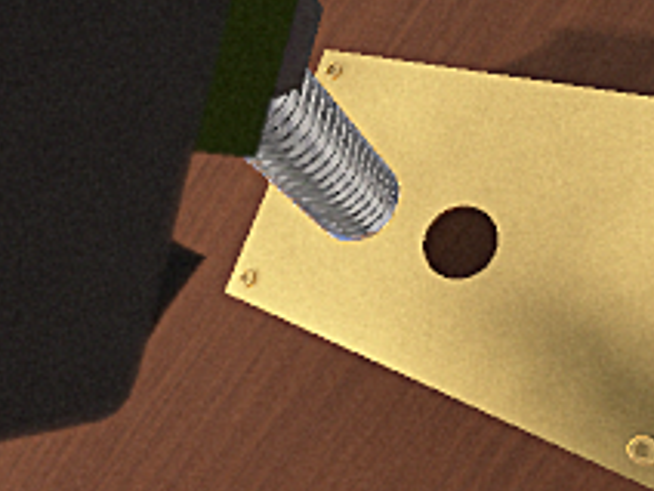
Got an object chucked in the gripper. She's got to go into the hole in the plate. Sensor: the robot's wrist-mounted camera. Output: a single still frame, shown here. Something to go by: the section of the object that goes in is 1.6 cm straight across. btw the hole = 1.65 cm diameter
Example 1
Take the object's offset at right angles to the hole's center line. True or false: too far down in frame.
True
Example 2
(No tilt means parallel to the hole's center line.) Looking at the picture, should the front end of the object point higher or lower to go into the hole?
higher
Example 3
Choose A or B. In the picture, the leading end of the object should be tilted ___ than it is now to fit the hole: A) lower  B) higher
B
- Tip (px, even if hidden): [358, 201]
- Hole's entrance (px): [459, 242]
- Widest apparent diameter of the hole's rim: 78 px
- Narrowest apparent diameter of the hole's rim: 70 px
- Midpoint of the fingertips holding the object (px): [207, 24]
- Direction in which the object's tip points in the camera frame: [0.55, 0.38, 0.74]
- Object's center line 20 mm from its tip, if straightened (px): [298, 164]
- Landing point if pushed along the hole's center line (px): [451, 260]
